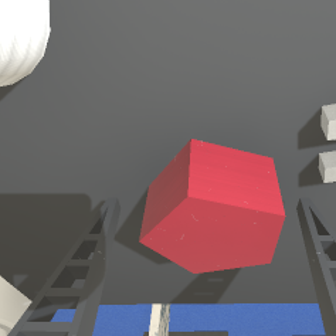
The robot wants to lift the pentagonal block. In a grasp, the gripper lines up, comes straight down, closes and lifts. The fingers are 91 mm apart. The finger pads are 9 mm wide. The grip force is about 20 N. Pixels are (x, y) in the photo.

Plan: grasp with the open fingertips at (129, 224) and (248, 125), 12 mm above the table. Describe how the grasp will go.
It's held firmly, and lifts cleanly.
